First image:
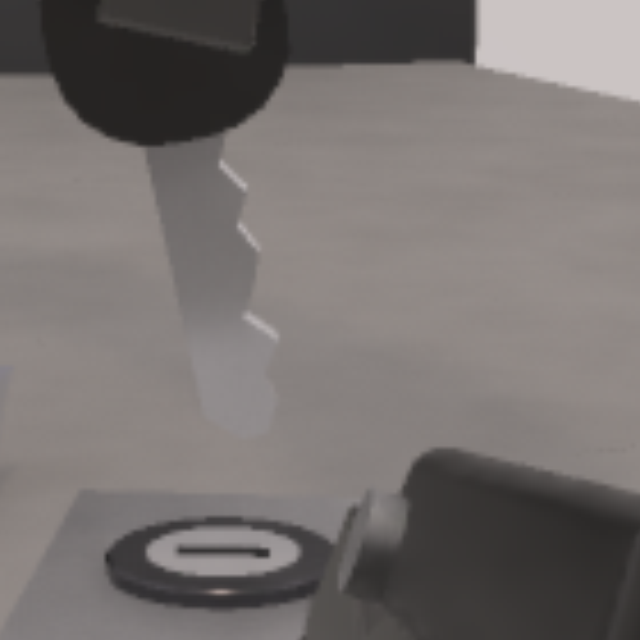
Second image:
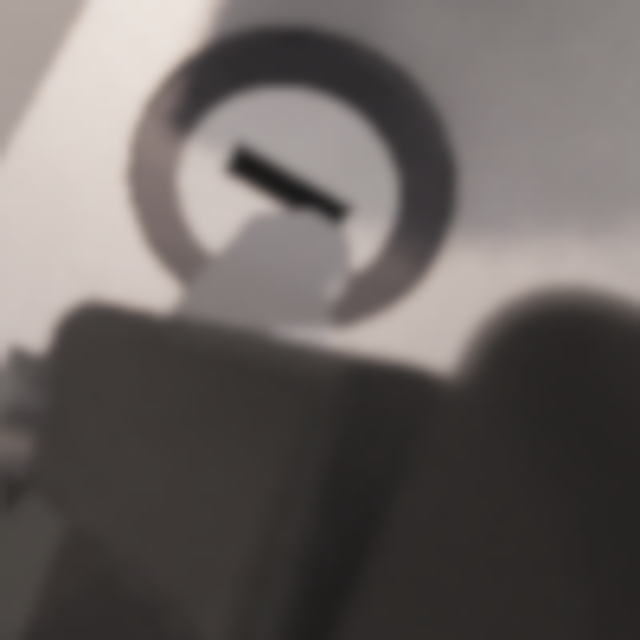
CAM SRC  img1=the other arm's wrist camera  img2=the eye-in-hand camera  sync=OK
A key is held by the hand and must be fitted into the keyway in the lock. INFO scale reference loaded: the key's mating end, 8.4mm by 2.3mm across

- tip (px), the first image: (253, 430)
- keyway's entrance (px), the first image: (223, 551)
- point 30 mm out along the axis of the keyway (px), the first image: (225, 236)
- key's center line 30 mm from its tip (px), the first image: (189, 134)
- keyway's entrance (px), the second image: (287, 189)
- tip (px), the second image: (325, 236)
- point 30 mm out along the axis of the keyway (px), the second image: (209, 412)
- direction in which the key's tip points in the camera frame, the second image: [0.48, -0.42, 0.77]
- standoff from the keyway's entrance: 10.7 mm
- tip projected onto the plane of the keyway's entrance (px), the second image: (346, 165)
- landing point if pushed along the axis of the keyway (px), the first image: (252, 540)
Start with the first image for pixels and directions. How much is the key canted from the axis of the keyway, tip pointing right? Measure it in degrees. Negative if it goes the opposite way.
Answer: 12
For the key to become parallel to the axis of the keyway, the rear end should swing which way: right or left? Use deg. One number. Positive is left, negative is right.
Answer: -12
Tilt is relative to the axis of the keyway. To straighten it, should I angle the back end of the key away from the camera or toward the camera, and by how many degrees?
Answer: Away from the camera, 10 degrees
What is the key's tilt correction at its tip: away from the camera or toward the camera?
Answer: The tip needs 10° toward the camera.
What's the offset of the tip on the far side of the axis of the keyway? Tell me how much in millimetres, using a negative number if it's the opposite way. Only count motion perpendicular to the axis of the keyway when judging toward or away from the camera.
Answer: 3.4
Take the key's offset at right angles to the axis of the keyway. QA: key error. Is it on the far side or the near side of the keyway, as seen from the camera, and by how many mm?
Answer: Far side, 3.4 mm
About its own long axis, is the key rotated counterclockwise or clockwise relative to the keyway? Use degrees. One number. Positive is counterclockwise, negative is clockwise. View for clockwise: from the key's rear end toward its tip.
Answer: 8
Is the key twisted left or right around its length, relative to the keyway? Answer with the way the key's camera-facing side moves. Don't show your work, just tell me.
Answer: right
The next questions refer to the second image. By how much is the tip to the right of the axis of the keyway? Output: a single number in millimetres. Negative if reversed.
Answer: 3.2
